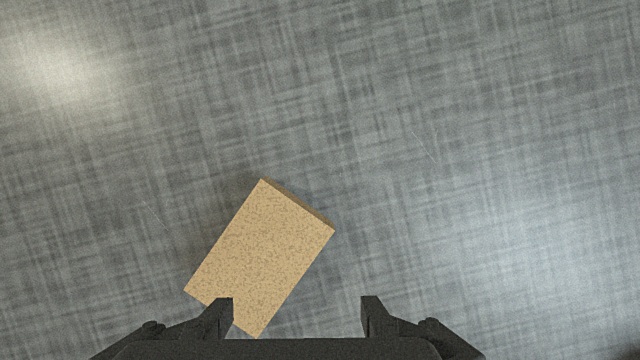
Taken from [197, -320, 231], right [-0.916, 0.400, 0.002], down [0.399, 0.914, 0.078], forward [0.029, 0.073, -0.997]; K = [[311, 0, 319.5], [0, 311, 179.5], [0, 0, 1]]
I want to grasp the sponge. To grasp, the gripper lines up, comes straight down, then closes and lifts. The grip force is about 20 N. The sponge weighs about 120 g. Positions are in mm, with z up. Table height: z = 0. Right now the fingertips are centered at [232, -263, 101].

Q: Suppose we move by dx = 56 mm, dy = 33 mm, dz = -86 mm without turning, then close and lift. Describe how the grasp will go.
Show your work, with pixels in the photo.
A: Open fingertips: [214, 321] and [290, 320]
Their height above the table: 15 mm
Way in: clear.
The fingers overlap it by 11 mm from their tips.
They meet a corner or a slope.
That's too steep for friction to hold.
Answer: It slips out as the fingers close.

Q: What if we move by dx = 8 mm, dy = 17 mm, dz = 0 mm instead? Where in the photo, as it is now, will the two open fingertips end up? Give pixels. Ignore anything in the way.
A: [233, 349] and [358, 347]

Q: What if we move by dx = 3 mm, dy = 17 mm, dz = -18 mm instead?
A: [253, 323] and [363, 321]
